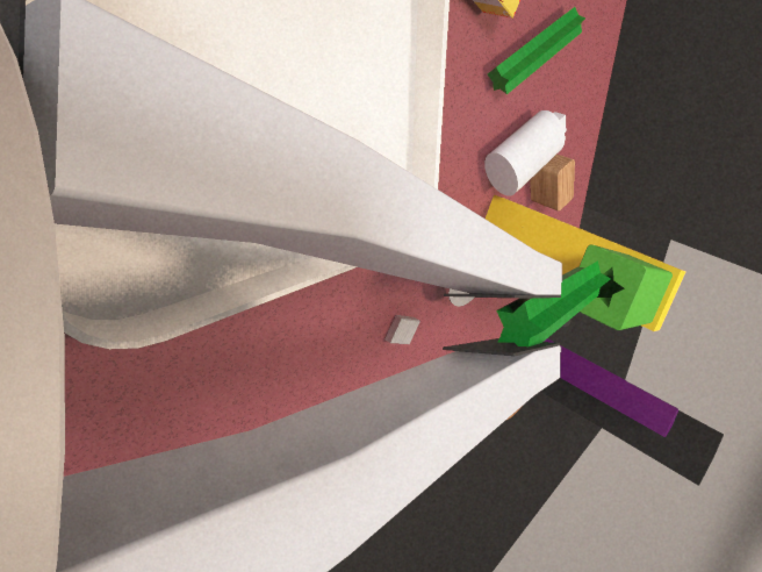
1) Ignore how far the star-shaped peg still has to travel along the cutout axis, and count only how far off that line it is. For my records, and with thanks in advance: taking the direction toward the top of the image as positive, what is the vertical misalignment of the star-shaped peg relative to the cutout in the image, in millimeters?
+3.3 mm
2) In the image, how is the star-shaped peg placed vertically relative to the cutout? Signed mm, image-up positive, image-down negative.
+3.3 mm
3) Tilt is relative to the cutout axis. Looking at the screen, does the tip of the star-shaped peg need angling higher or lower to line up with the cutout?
Lower
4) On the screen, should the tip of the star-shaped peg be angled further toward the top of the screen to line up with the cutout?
No
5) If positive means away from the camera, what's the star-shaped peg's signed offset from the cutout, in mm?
+1.2 mm
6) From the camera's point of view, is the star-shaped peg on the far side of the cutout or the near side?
The far side
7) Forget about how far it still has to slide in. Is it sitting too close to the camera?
No
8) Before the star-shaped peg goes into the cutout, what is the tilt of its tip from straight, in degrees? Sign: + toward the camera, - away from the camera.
-5°
